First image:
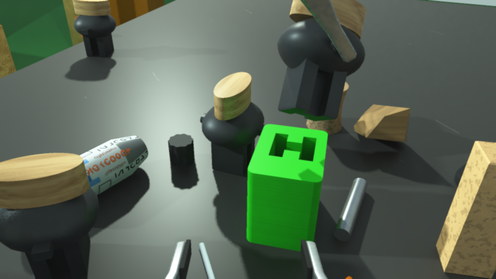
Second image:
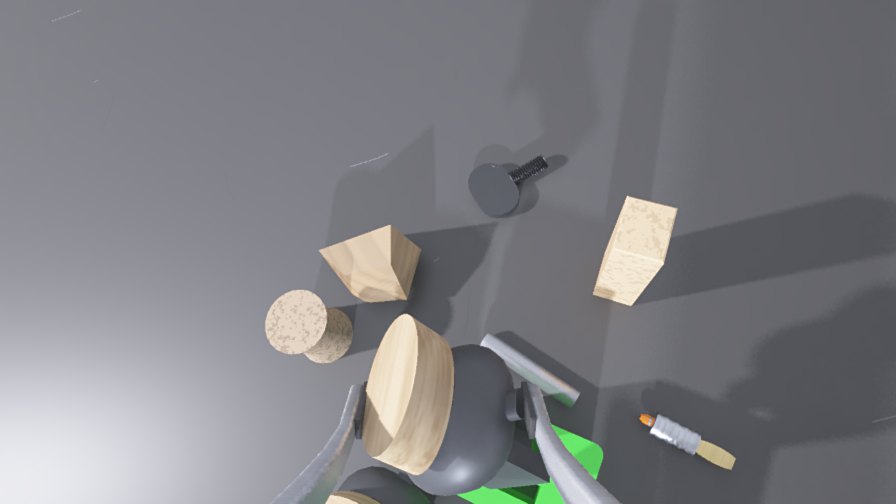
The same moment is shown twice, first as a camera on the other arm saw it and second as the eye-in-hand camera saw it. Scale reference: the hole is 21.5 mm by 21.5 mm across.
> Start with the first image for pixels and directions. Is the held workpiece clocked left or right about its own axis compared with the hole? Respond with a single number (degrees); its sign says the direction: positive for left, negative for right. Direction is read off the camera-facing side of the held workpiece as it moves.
-26
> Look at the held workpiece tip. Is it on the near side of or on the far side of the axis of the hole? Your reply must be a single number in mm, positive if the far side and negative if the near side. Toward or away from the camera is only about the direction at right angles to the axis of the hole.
-1
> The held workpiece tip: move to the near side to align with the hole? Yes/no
no
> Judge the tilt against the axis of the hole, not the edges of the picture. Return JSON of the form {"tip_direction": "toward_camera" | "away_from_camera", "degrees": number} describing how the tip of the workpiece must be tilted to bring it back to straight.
{"tip_direction": "away_from_camera", "degrees": 38}
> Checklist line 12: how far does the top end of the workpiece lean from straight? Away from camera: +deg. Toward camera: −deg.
38°
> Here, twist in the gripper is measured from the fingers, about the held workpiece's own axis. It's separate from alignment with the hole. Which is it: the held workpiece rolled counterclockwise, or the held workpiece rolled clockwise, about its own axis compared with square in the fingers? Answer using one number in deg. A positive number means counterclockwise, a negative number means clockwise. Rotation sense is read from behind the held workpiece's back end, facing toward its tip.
-8
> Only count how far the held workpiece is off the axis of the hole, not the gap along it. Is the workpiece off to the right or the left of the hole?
It's off to the right.
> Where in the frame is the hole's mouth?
[293, 146]
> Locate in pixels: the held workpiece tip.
[306, 114]
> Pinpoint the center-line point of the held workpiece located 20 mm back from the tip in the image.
[315, 74]
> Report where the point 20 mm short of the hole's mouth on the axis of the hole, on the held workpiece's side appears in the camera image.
[296, 111]
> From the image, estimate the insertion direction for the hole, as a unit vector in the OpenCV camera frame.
[-0.01, 0.85, 0.53]
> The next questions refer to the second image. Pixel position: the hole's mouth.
[515, 461]
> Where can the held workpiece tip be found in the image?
[521, 451]
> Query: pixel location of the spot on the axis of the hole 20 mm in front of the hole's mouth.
[512, 464]
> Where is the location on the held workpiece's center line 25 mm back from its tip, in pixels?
[471, 423]
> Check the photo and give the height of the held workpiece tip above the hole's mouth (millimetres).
19
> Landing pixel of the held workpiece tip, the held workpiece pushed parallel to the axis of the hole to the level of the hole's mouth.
[522, 448]
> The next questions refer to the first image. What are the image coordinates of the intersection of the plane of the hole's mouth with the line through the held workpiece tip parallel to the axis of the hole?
[302, 148]
